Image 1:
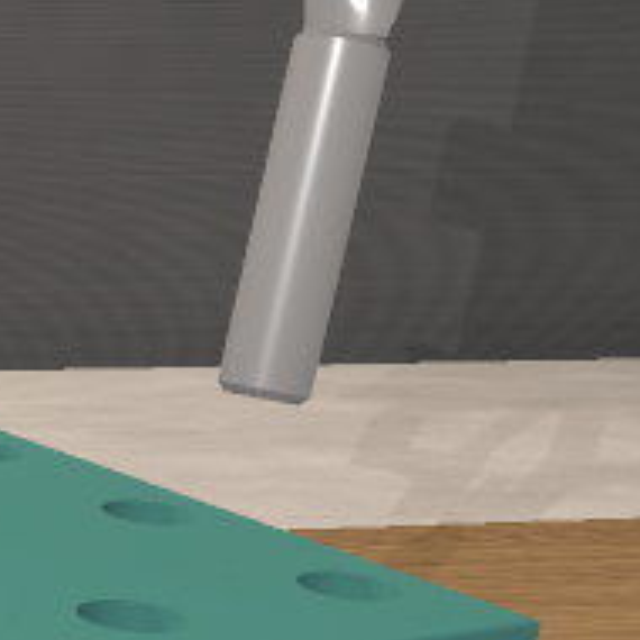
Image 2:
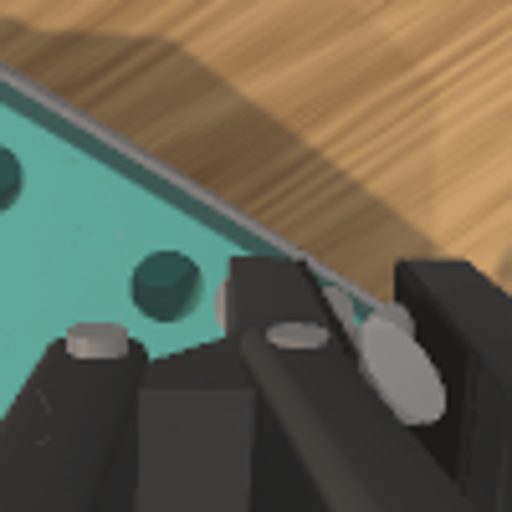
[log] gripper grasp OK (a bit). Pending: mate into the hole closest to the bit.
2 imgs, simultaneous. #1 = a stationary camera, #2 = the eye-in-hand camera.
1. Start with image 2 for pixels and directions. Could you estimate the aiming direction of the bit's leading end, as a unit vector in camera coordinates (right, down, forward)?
[-0.02, -0.06, 1.00]
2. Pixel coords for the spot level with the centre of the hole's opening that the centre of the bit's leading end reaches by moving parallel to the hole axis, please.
(238, 279)
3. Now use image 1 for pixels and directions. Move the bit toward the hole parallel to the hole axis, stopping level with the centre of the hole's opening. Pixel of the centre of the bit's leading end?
(241, 526)
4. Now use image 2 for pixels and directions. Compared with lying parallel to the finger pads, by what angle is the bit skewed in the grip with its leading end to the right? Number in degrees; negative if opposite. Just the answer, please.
-2
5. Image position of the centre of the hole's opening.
(167, 286)
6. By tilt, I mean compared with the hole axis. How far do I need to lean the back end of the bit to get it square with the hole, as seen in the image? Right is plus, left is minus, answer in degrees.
-2°
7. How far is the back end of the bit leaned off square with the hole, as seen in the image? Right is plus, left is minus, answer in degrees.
2°
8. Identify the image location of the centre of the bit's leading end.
(249, 304)
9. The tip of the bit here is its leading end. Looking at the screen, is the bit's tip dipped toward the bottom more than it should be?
Yes
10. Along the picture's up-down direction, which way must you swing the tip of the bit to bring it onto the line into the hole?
Upward
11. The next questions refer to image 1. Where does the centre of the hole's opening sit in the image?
(149, 512)
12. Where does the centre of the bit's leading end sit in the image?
(261, 398)
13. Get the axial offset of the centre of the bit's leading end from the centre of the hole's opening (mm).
15 mm
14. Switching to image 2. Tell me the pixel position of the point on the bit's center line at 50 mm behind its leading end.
(315, 332)
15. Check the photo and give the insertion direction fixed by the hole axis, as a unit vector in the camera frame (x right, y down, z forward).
[0.01, -0.25, 0.97]
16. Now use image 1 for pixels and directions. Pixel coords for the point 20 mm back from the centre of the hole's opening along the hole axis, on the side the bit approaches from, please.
(173, 343)
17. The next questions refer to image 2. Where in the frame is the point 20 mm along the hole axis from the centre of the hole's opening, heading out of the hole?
(175, 321)
